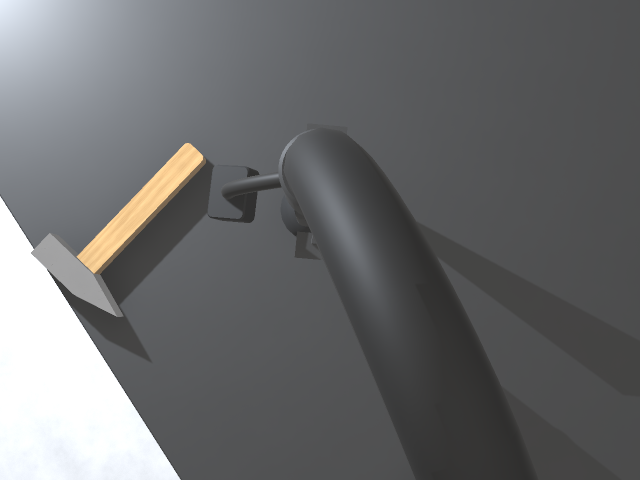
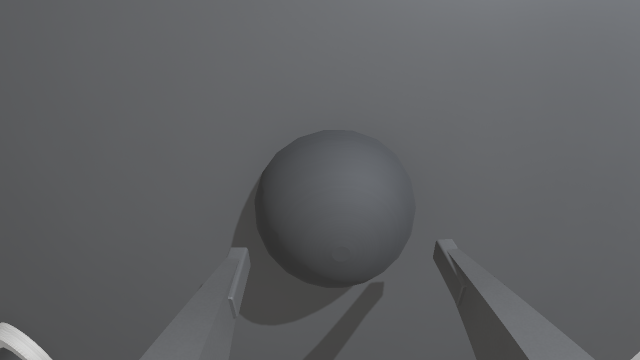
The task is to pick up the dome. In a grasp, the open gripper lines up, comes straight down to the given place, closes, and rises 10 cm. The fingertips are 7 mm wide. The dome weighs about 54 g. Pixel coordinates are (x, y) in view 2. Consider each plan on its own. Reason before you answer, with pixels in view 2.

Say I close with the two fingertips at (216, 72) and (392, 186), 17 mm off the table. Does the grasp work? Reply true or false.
Way in: a finger hits the dome at (392, 207).
Answer: false

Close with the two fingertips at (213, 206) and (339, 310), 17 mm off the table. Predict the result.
Way in: clear.
The fingers overlap it by 6 mm from their tips.
They meet a corner or a slope.
That's too steep for friction to hold.
Answer: It slips out as the fingers close.
